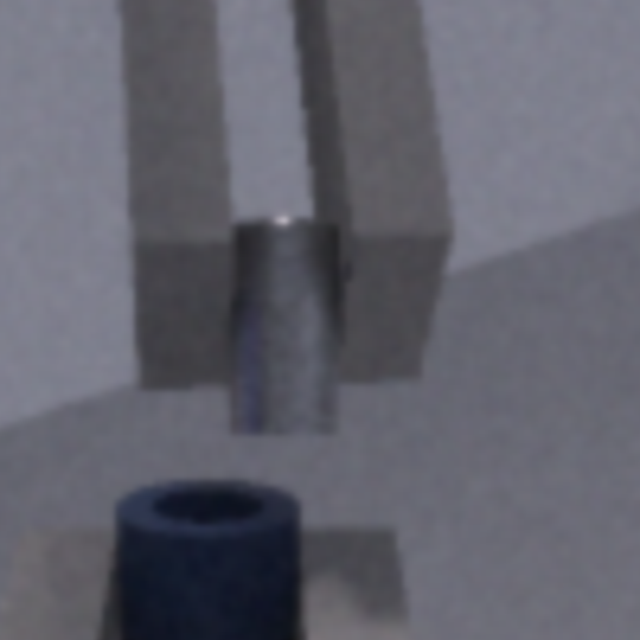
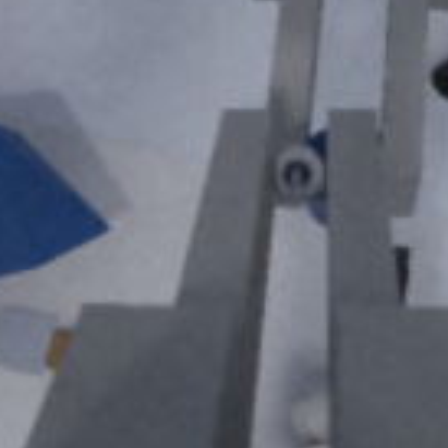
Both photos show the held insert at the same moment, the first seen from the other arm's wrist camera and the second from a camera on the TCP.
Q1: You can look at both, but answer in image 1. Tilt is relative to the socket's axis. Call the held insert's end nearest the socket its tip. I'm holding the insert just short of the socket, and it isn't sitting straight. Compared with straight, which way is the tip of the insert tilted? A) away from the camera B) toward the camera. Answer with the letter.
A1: B

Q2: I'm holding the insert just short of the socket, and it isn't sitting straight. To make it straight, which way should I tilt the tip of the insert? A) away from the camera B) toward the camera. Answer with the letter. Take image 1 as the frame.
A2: A

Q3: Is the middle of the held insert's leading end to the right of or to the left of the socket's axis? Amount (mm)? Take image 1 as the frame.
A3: Right, 7.3 mm

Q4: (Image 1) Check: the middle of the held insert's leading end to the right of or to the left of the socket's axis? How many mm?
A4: Right, 7.3 mm

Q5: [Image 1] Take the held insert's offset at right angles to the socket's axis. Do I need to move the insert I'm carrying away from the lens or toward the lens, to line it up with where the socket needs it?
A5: I need to move it toward the lens.
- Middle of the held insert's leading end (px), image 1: (283, 435)
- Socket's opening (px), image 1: (208, 505)
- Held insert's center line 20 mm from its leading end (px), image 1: (283, 227)
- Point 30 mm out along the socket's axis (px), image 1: (204, 184)
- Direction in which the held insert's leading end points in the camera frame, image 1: [0.00, 0.99, 0.11]
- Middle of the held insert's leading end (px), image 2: (303, 179)
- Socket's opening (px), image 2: (340, 163)
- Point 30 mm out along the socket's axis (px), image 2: (341, 108)
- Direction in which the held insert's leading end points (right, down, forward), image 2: [0.07, 0.07, 1.00]
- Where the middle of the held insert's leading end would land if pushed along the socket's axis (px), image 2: (304, 187)
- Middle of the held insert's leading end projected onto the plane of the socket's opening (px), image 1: (282, 487)
